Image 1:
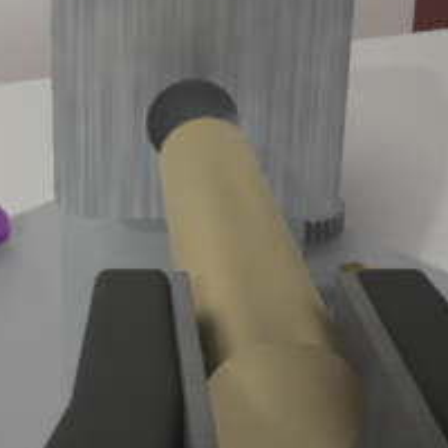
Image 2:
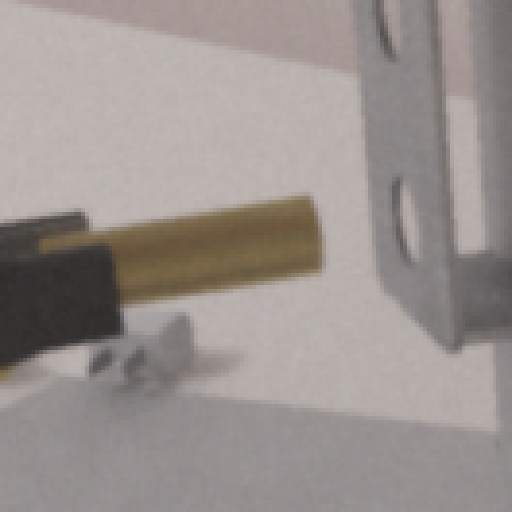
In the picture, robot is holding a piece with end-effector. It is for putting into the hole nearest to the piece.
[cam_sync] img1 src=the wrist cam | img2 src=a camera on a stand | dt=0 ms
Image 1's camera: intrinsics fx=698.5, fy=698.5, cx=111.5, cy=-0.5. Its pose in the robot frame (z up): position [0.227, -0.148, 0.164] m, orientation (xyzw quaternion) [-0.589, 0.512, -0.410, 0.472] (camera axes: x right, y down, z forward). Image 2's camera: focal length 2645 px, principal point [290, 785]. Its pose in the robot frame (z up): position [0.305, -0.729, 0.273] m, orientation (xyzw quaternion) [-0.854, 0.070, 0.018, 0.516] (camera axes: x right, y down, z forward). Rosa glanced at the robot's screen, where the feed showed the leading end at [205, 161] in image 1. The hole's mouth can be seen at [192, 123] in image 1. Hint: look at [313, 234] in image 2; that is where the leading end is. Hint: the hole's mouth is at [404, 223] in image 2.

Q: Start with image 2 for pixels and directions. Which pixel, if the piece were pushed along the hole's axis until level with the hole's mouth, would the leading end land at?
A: [404, 219]

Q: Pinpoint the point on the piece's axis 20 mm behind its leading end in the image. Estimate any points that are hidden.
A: [227, 249]

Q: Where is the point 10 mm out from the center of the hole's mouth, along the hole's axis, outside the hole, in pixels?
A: [362, 230]

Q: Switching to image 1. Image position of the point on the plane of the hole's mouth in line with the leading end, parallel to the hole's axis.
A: [193, 119]

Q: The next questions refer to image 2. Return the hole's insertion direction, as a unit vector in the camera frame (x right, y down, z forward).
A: [0.97, -0.20, 0.16]

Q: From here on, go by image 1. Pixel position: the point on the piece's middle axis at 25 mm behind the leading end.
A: [227, 232]

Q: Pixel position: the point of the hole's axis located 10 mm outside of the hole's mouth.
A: [198, 142]

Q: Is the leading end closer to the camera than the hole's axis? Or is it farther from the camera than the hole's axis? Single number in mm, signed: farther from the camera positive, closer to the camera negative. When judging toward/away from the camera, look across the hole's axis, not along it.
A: -1
